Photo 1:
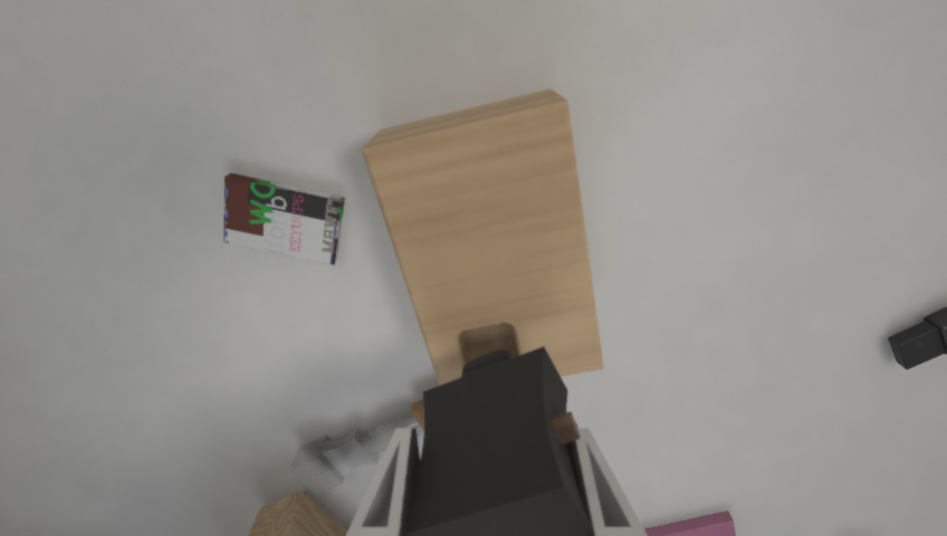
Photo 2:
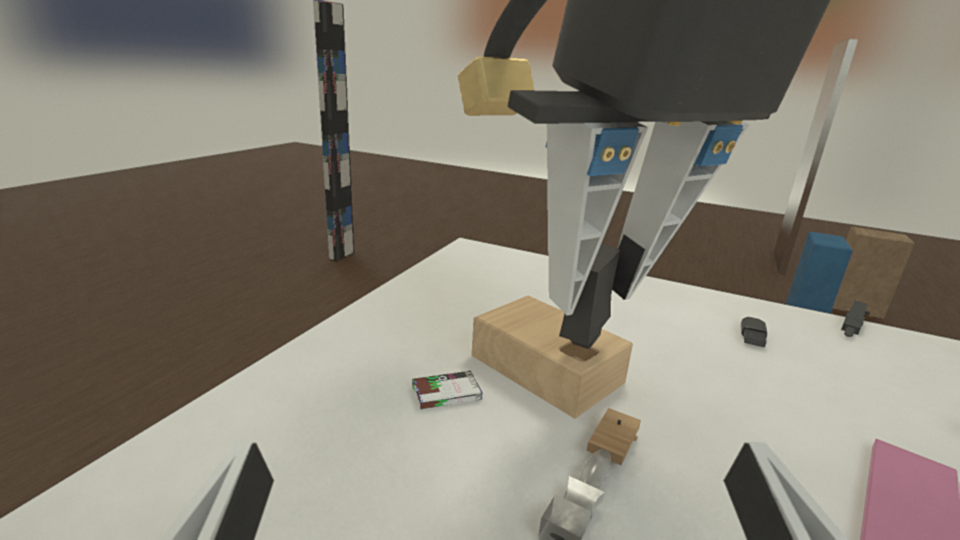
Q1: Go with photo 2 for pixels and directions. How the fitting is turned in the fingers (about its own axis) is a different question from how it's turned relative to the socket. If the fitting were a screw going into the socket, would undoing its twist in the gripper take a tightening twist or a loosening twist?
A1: It would take a tightening twist of 27 degrees.
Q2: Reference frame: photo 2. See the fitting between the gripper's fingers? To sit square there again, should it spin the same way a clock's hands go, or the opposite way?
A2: It should spin the same way as a clock's hands, by 27°.
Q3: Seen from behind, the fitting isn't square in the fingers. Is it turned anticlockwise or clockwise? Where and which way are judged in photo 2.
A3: anticlockwise
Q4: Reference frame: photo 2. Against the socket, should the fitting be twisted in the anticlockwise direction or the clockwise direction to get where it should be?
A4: clockwise
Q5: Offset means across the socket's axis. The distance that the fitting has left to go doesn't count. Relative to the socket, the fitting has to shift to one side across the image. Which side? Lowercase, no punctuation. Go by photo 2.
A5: left
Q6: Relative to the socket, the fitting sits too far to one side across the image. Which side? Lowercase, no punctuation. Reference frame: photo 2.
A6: right
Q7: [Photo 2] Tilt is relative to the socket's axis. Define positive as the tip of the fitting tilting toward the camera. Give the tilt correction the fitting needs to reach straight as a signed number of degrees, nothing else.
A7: 3
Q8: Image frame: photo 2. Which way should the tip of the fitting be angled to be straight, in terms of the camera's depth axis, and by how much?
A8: Toward the camera, 3°
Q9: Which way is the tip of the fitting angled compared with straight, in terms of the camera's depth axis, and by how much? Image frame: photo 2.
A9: Away from the camera, 3°
